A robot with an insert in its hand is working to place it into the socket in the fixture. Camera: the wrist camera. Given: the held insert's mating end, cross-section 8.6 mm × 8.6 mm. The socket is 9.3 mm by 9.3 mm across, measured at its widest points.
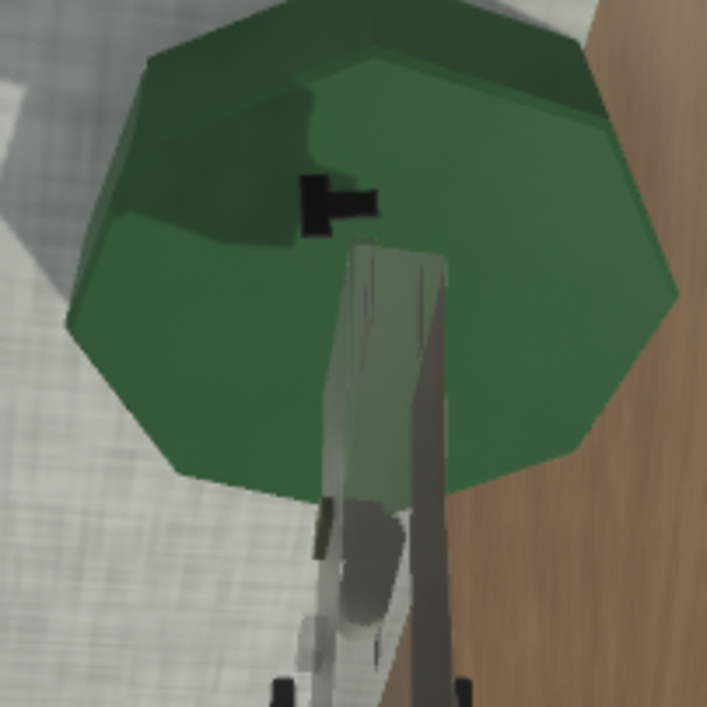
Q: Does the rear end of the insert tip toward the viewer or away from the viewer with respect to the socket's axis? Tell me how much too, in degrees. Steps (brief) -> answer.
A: If it were straight, the insert would be seen about 41° from end-on
It's seen about 42° from end-on
Its rear end leans 42 - 41 = 1° away from the viewer, so its leading end points toward the viewer
=> Away, 1°
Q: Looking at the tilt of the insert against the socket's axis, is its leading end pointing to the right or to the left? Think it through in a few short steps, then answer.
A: Leading end at [383, 266]
50 mm back along its center line: [376, 677]
If it were straight, that would be at [421, 666]
The difference has a component of 45.1 px to the left
At about 12.13 px/mm, that's 45.1 / 12.13 = 3.7 mm
Its rear end leans asin(3.7 / 50) = 4° that way, so its leading end points to the right
=> Right
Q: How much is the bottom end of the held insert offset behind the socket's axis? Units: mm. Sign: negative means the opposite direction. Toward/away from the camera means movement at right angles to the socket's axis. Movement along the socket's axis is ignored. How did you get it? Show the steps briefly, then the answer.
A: Leading end at [383, 266], socket at [339, 205]
Gap along the axis ≈ 11.1 mm
Pushed straight in, it lands at [378, 207]
Its miss has a component of 5.1 px away from the viewer
Scale that way ≈ 6.39 px/mm
Offset = 5.1 / 6.39 = 0.8 mm
=> 0.8
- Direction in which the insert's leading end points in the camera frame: [0.00, -0.53, 0.85]
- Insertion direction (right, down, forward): [-0.07, -0.50, 0.86]
